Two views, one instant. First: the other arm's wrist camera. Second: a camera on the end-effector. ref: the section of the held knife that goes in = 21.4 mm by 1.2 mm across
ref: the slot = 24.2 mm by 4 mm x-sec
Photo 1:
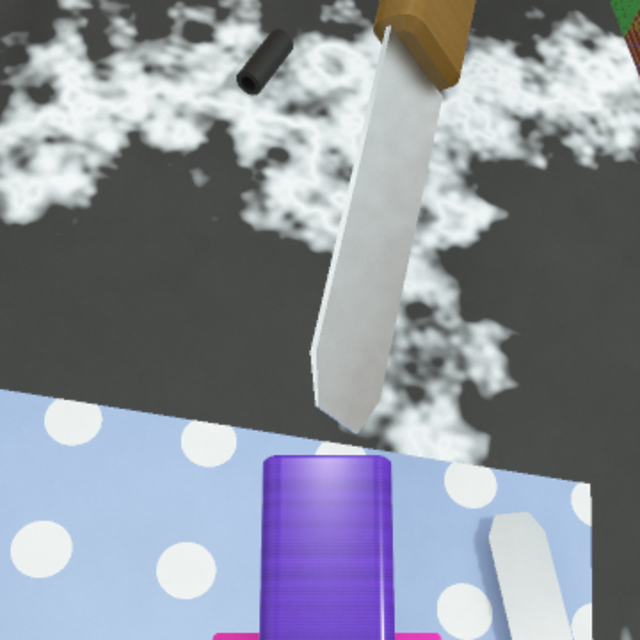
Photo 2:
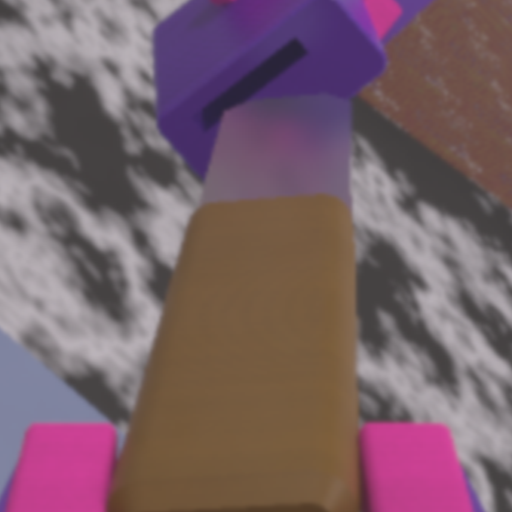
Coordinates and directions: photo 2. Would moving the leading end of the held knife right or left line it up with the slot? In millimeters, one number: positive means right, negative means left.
-6.3
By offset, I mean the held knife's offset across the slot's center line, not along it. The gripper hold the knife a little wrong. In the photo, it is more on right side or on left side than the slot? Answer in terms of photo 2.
Right side
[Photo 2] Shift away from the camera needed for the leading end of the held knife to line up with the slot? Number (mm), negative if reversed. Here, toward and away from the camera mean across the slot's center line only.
0.6
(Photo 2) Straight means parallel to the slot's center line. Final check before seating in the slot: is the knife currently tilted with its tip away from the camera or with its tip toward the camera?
It is tilted with its tip 10.8° away from the camera.
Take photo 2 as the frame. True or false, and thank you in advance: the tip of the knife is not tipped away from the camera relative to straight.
False
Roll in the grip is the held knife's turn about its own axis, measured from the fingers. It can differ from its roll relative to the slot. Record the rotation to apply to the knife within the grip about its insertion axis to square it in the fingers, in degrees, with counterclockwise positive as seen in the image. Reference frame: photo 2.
-5.6°
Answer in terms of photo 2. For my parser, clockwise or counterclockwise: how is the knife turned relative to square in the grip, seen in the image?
counterclockwise
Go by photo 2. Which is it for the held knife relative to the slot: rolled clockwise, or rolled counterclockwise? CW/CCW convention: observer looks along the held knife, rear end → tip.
clockwise
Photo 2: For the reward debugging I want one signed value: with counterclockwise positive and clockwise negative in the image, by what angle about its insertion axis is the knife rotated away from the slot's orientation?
-33.0°
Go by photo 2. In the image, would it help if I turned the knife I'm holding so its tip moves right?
No
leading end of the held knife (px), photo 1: (337, 420)
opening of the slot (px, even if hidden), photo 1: (350, 489)
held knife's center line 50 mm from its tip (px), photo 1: (392, 170)
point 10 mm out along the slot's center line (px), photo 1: (350, 434)
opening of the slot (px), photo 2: (249, 85)
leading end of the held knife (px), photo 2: (288, 98)
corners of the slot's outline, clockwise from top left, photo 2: (190, 117), (295, 36), (309, 52), (204, 133)
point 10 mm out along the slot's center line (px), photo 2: (253, 107)
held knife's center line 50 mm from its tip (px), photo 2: (278, 180)
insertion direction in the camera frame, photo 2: [-0.03, -0.34, 0.94]
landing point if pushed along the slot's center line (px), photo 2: (283, 74)
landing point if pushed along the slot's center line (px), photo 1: (337, 481)
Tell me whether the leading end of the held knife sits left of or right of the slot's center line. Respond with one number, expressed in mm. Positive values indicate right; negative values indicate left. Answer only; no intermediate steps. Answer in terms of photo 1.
-2.3
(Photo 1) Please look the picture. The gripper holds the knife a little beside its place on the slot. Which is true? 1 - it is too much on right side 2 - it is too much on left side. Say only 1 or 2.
2
